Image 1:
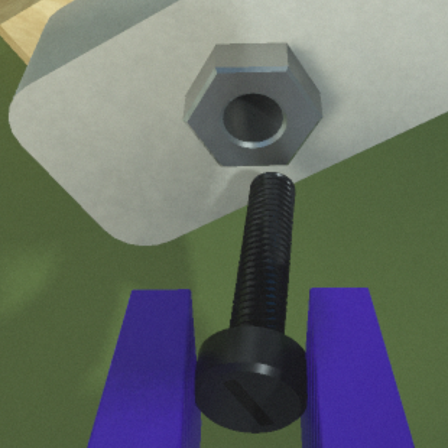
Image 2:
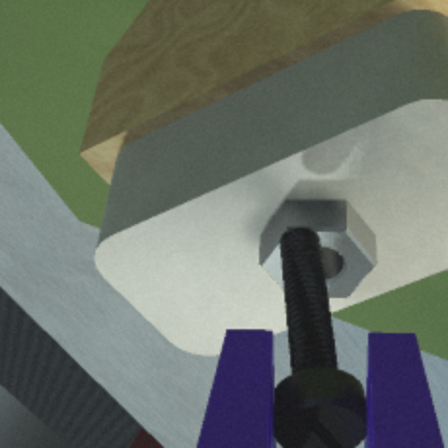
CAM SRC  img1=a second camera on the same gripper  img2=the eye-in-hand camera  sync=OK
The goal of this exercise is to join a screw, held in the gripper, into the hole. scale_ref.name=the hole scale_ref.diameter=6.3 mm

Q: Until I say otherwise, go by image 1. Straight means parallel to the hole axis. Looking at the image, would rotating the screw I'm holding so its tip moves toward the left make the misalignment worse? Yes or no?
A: No
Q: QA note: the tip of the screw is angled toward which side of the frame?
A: Right
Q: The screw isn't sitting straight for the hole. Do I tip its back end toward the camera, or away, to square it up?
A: Toward
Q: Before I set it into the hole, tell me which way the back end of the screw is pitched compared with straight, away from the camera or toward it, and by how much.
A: Away from the camera by 2°
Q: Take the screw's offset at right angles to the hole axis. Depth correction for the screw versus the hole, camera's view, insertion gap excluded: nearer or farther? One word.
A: nearer
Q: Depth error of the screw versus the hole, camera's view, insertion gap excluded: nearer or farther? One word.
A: farther
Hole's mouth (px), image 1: [253, 120]
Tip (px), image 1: [272, 188]
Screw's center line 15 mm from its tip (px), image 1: [260, 298]
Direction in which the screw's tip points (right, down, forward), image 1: [0.07, -0.59, 0.80]
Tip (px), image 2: [299, 240]
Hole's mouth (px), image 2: [317, 266]
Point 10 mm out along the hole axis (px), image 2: [317, 332]
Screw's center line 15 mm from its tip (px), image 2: [311, 342]
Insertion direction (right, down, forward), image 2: [0.06, -0.56, 0.83]
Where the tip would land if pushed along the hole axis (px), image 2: [300, 225]
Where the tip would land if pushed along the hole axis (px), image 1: [272, 173]
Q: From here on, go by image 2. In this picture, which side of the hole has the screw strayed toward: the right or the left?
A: It has strayed toward the left.
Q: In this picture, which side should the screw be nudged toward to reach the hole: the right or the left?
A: It should be nudged toward the right.
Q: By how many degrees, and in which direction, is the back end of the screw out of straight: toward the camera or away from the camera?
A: 2°, toward the camera
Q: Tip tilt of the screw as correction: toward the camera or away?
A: As correction, the tip should be tilted 2° toward the camera.
